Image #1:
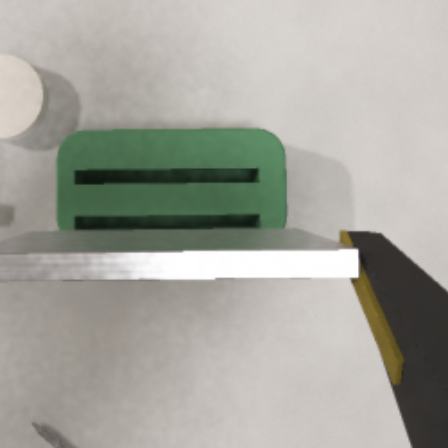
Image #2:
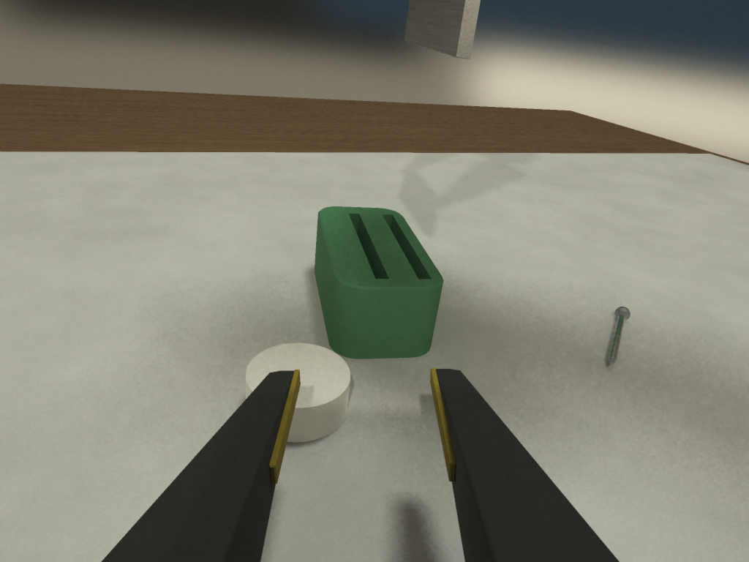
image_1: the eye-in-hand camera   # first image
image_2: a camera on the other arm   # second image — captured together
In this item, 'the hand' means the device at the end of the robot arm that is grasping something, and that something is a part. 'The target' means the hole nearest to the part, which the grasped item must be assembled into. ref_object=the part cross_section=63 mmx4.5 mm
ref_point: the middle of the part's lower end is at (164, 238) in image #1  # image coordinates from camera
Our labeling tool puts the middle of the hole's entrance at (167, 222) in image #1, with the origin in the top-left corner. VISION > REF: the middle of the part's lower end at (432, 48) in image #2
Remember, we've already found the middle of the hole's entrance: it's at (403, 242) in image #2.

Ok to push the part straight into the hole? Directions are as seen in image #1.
Yes. It's lined up and straight, so guide it straight in.
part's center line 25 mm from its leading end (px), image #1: (163, 247)
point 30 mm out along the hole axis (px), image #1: (166, 227)
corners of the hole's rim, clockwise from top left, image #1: (74, 216), (260, 214), (260, 228), (74, 231)
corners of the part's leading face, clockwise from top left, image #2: (404, 40), (415, 41), (470, 59), (455, 57)
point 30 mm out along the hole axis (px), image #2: (414, 171)
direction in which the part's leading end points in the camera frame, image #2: [-0.11, 0.88, 0.45]
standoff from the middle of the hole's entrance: 73.6 mm
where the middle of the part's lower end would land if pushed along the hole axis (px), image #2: (403, 242)
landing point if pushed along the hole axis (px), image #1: (167, 222)
